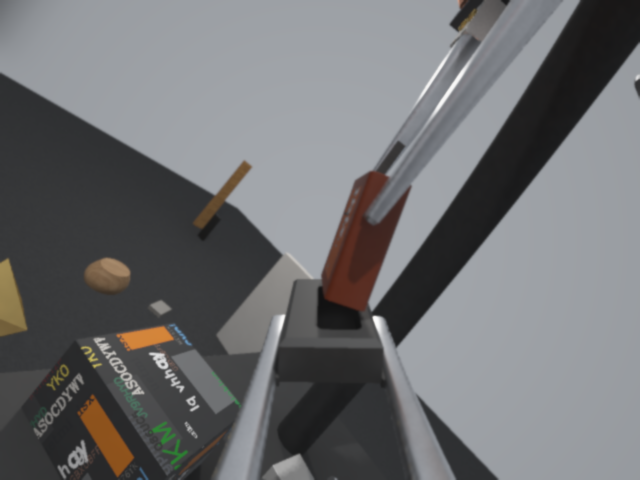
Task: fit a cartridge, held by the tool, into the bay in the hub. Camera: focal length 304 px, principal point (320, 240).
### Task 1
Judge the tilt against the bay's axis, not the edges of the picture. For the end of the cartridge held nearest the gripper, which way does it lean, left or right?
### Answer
right

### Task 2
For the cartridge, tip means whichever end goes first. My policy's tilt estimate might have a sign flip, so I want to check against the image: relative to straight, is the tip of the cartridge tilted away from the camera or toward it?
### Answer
The tip is tilted toward the camera.

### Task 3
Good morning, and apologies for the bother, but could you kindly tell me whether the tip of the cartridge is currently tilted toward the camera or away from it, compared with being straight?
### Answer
Toward

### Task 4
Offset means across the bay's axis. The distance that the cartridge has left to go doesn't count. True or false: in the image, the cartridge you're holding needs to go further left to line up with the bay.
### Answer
True

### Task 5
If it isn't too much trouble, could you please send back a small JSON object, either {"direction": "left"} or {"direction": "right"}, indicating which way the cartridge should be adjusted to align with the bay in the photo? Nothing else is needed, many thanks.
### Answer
{"direction": "left"}

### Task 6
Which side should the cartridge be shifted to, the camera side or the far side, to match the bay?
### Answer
The far side, 2.2 mm.

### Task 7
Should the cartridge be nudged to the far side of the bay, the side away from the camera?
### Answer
Yes
